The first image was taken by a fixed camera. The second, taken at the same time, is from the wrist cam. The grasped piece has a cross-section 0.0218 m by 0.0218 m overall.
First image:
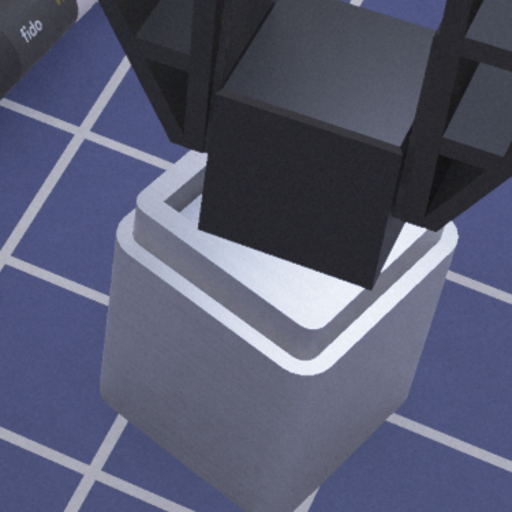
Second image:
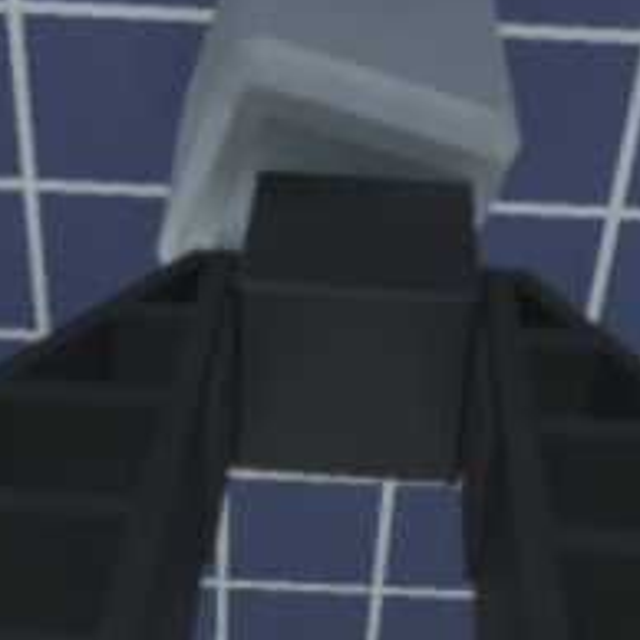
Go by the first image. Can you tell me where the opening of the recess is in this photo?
(294, 200)

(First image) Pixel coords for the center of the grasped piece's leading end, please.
(314, 205)

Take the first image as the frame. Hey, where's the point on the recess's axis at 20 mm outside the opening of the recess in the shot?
(318, 91)

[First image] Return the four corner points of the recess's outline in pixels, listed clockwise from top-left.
(163, 201), (280, 102), (425, 199), (310, 306)

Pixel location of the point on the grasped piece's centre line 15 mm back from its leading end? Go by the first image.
(331, 113)

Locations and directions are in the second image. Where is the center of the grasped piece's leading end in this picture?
(359, 265)

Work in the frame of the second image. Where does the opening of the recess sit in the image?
(332, 232)

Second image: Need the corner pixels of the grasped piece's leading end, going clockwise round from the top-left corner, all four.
(264, 172), (466, 185), (447, 351), (260, 339)

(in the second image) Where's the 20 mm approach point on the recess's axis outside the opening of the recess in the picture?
(330, 352)

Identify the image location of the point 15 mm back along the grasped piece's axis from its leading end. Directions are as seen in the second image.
(354, 343)

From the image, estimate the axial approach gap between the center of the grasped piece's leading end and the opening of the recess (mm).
2.9 mm

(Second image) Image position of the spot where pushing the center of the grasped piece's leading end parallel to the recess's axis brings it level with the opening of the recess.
(359, 249)

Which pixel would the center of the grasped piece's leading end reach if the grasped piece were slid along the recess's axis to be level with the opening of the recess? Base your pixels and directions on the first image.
(311, 220)

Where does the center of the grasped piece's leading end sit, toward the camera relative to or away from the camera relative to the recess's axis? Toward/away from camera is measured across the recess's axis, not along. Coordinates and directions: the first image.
Toward

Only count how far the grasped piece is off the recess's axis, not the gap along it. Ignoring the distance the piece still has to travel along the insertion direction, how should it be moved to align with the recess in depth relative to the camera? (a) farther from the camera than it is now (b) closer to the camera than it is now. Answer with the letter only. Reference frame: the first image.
a

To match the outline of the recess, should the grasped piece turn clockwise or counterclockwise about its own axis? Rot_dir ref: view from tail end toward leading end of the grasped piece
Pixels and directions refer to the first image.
Clockwise

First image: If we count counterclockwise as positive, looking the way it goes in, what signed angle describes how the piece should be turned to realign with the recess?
-17°

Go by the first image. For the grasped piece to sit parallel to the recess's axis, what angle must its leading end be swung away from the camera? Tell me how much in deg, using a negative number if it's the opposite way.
+6

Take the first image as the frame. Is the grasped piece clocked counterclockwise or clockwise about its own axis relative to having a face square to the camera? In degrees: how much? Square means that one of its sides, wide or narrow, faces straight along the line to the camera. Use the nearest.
Clockwise, 13°

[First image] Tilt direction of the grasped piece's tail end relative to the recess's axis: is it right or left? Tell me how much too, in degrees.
Left, 1°
